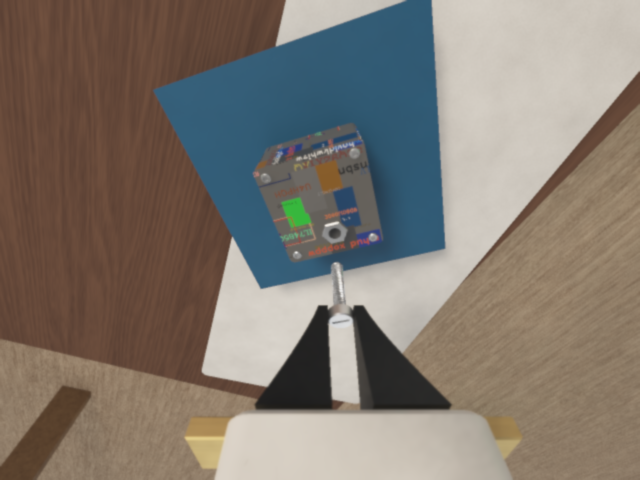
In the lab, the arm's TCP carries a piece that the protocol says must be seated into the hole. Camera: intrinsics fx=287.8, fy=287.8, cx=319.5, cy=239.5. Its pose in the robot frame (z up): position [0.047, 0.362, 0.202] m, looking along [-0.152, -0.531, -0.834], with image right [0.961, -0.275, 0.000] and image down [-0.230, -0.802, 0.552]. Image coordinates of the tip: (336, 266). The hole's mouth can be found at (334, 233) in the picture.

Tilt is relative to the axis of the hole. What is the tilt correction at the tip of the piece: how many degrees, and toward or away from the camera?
7° away from the camera
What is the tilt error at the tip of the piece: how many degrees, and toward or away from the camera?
7° toward the camera
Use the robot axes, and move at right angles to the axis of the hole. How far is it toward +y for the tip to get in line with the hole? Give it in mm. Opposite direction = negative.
8.4
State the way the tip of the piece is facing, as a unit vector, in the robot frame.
[0.03, 0.13, -0.99]
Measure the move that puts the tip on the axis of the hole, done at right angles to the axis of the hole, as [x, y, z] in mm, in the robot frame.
[1.9, 8.4, 0.0]
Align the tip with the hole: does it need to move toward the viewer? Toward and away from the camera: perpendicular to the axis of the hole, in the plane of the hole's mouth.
yes
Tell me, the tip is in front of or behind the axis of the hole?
behind
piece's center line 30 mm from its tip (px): (340, 314)
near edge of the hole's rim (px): (334, 228)
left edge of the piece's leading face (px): (331, 266)
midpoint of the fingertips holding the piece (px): (340, 310)
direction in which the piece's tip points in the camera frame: [-0.01, -0.65, 0.76]
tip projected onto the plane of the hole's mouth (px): (335, 246)
